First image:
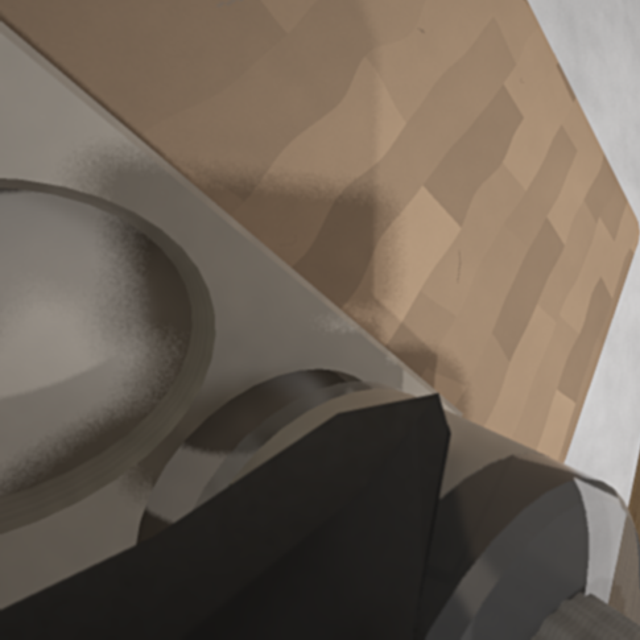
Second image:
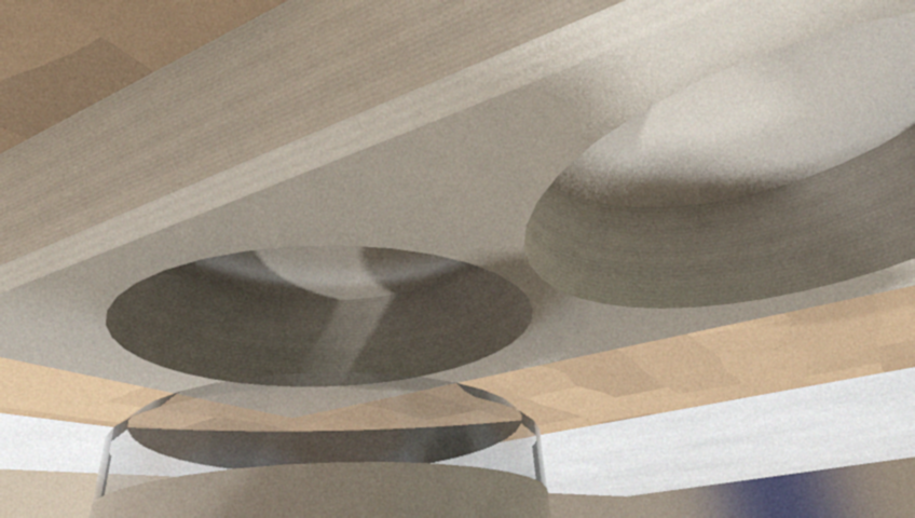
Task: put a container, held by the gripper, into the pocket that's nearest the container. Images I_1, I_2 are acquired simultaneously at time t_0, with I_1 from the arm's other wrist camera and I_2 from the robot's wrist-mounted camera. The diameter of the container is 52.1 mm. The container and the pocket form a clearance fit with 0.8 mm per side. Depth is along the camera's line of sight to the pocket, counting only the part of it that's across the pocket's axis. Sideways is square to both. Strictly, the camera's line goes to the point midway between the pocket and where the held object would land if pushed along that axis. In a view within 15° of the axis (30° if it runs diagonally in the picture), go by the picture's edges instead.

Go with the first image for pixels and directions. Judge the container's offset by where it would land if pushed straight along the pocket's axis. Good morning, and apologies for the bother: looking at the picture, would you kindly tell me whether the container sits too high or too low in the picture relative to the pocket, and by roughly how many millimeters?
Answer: Too high, by 1.8 mm

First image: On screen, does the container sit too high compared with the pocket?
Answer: Yes

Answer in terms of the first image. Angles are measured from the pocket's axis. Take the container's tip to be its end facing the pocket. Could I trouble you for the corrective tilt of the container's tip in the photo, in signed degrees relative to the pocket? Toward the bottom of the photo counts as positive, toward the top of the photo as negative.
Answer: +4°

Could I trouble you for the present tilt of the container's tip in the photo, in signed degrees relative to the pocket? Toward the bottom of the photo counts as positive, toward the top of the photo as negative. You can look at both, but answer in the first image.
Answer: -4°

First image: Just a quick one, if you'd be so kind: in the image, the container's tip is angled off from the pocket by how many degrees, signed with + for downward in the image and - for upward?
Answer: -4°

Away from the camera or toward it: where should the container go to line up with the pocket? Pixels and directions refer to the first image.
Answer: Toward it

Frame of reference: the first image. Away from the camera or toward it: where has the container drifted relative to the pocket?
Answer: Away from it

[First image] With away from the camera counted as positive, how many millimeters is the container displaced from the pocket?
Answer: 0.7 mm
